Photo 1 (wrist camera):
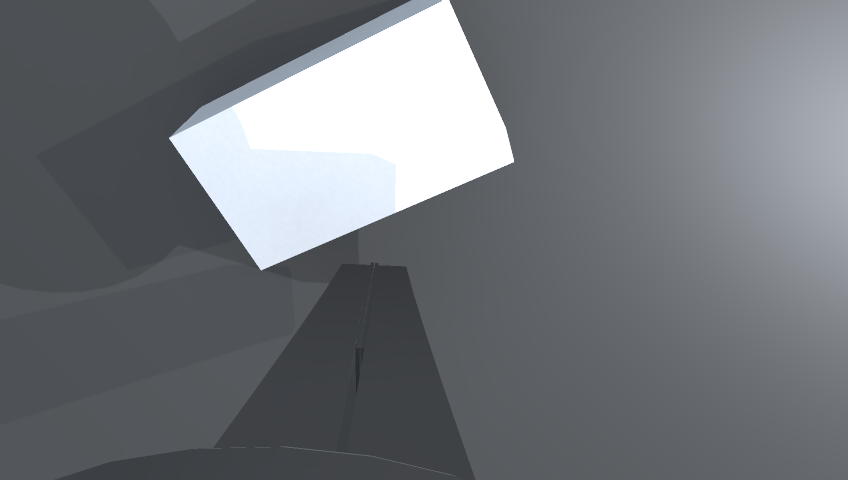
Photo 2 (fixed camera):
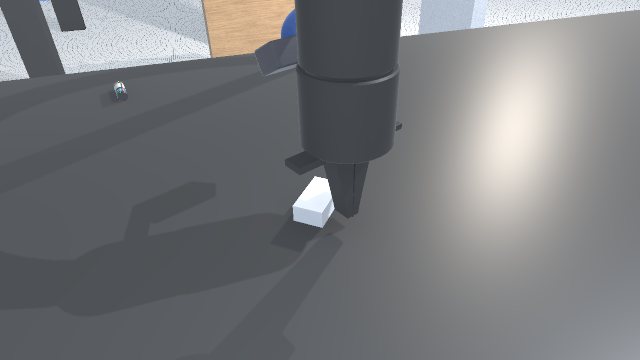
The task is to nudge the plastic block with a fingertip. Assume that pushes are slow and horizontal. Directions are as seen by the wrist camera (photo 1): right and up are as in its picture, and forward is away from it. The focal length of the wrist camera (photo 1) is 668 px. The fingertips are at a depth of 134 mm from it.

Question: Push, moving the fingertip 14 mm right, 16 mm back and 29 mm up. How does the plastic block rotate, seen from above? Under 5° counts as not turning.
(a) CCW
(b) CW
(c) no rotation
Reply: a
